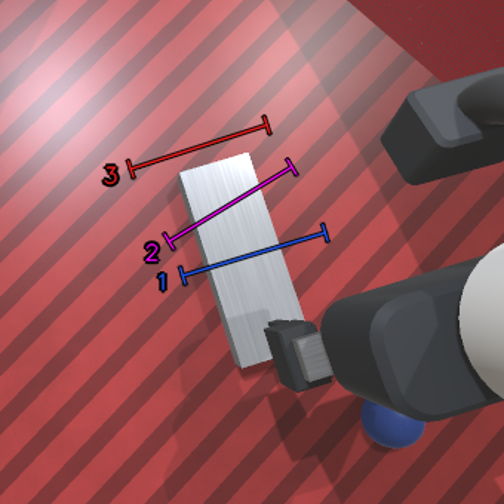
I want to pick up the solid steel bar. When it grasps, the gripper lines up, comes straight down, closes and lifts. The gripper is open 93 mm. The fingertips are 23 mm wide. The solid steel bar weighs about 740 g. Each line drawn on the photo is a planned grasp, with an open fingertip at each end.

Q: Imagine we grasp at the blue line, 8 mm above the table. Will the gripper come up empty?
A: No
